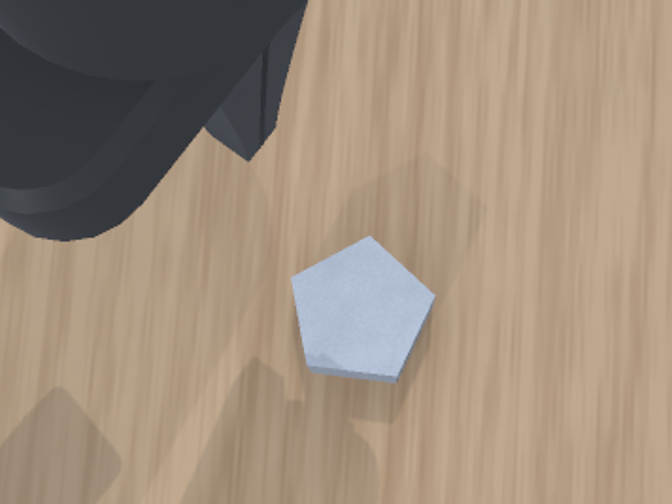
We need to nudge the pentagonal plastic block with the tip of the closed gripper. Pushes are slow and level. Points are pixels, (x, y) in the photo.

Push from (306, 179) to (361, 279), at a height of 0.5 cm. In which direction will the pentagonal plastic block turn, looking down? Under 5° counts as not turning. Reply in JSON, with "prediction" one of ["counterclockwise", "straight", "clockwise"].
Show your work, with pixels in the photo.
In the photo, it goes mostly down.
The center of mass is at (360, 315).
The push's line passes right of the center of mass.
Pushing down, right of the center of mass, turns it clockwise.
Answer: {"prediction": "clockwise"}
